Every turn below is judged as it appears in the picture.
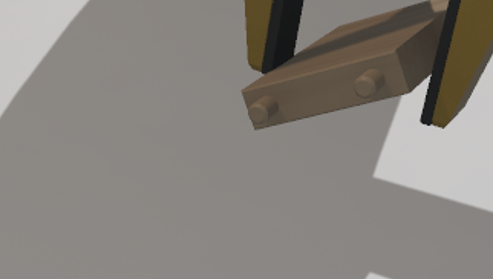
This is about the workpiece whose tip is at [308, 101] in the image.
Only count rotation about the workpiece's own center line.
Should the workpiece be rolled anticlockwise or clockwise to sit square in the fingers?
Clockwise

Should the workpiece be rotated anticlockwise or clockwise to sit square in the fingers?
Clockwise
